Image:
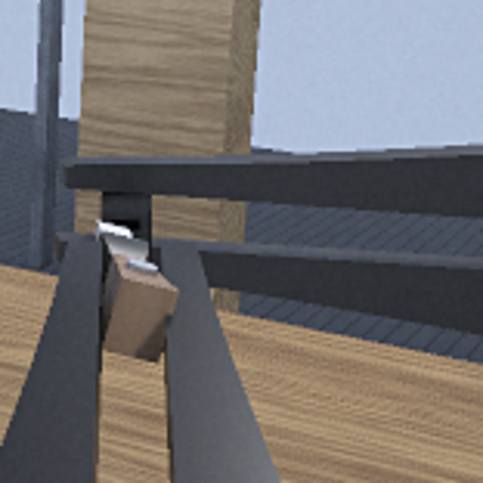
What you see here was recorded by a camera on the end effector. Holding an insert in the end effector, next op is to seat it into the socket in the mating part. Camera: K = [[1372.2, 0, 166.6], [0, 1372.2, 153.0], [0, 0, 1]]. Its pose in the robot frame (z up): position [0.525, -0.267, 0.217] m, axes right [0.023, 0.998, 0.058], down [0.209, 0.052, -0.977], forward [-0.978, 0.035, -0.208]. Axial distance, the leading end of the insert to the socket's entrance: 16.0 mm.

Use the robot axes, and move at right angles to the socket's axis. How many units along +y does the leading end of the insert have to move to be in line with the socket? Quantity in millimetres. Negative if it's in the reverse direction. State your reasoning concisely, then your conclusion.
Move right ≈ 2.0 mm, along [0.00, 1.00, 0.06]
Move toward the bottom of the picture ≈ 2.6 mm, along [0.07, 0.06, -1.00]
y: 2.0 × 1.0 + 2.6 × 0.06 = 2.2 mm
=> 2.2
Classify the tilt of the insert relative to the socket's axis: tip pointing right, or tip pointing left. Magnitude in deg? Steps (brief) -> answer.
Tip at (108, 240)
30 mm back along its center line: (132, 301)
If it were straight, that would be at (104, 302)
The difference has a component of 28.5 px right
At about 10.18 px/mm, that's 28.5 / 10.18 = 2.8 mm
Its back end leans asin(2.8 / 30) = 5° that way, so its tip points left
=> 5 deg left
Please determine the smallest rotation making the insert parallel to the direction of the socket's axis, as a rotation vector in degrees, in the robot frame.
[0, 0, -5]
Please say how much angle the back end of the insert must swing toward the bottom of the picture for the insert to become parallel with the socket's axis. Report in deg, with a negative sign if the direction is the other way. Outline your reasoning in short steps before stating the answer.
Tip at (108, 240)
30 mm back along its center line: (132, 301)
If it were straight, that would be at (104, 302)
The difference has a component of 0.6 px toward the top of the picture
At about 9.91 px/mm, that's 0.6 / 9.91 = 0.1 mm
Its back end leans asin(0.1 / 30) = 0° that way
=> 0
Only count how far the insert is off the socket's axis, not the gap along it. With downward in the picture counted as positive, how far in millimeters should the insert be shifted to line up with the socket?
+2.6 mm
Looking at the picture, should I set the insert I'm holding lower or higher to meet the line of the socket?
lower
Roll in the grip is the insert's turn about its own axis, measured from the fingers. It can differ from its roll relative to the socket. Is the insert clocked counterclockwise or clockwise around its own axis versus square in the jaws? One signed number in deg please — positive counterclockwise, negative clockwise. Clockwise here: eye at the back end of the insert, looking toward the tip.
-16
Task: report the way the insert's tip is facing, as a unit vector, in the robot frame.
[-0.99, -0.09, -0.07]
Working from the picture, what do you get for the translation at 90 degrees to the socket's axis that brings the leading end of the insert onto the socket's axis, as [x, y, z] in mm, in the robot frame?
[0.2, 2.2, -2.4]
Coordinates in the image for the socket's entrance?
(126, 234)
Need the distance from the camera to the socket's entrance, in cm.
18.1 cm
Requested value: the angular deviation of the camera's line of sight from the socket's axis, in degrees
12
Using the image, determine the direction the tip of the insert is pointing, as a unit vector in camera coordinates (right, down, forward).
[-0.12, -0.14, 0.98]
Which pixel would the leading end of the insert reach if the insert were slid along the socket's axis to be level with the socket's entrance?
(110, 215)
